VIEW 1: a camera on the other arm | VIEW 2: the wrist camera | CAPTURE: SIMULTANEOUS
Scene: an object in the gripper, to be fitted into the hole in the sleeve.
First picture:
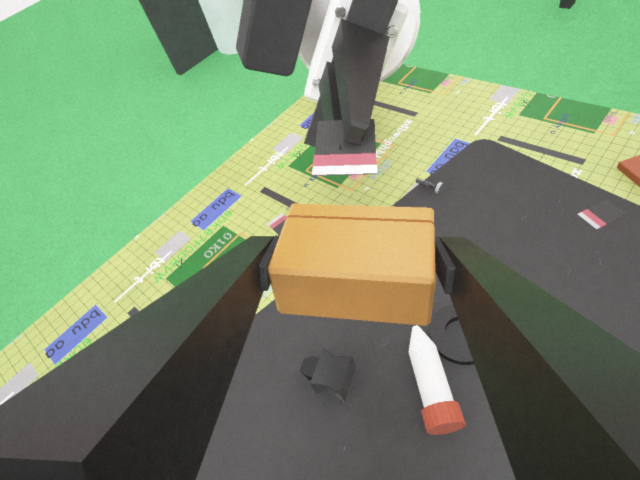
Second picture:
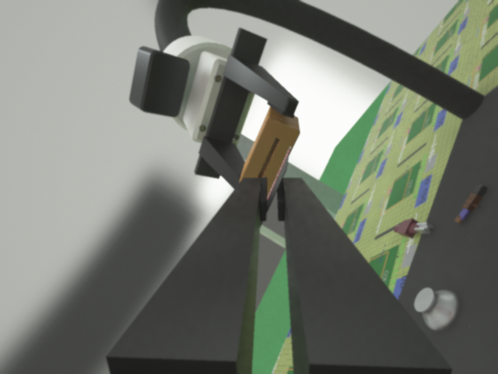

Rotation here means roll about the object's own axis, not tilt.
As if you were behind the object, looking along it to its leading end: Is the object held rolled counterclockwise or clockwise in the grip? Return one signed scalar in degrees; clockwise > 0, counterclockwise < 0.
23
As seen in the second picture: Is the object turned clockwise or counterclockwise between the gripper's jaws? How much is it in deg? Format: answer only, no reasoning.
Clockwise, 23 degrees
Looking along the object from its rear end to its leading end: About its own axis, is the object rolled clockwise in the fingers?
Yes
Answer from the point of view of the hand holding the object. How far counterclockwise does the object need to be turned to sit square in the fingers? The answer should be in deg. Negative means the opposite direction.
23
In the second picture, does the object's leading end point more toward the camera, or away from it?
Away
